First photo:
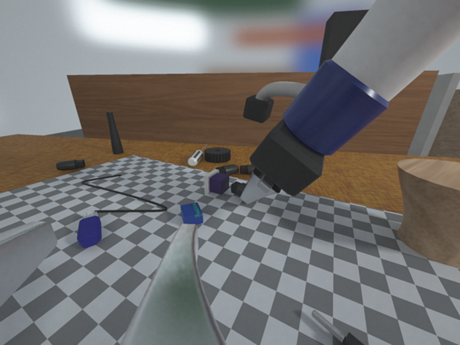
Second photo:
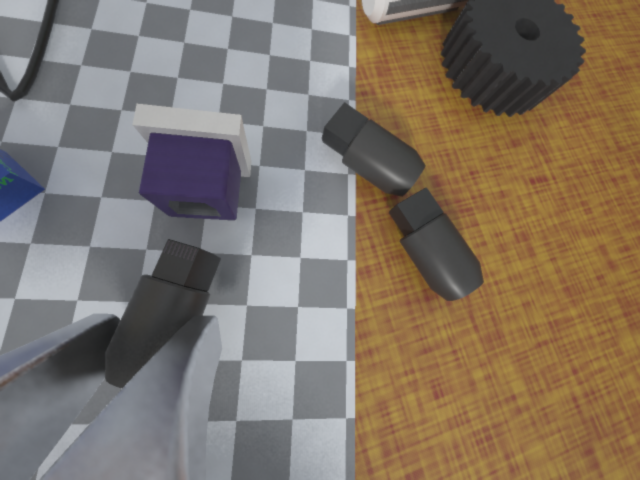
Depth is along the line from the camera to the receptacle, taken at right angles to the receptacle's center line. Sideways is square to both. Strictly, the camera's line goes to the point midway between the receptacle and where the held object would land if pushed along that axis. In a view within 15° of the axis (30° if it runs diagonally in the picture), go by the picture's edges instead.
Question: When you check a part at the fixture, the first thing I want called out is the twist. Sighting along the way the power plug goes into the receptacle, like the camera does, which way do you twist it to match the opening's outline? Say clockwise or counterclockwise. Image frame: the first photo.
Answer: clockwise

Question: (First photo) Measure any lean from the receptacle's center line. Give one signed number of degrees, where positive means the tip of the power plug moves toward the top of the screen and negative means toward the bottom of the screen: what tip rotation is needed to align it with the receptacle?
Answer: -7

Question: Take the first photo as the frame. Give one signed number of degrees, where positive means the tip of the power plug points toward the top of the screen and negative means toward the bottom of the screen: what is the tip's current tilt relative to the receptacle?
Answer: 7

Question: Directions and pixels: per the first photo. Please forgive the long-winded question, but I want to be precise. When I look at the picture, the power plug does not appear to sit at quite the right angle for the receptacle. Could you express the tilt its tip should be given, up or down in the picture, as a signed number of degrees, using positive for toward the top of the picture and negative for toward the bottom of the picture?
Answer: -7°

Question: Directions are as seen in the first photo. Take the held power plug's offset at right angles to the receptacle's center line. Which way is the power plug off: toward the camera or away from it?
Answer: Away from the camera, 1 mm.

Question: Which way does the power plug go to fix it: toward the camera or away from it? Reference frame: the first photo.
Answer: Toward the camera, 1 mm.

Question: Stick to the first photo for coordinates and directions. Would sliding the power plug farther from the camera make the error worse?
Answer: Yes

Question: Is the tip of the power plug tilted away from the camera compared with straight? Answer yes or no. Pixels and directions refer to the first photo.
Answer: yes

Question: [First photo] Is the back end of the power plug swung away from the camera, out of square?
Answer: No

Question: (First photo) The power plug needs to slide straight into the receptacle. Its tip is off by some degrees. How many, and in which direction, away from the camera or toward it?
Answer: 13 degrees, away from the camera.
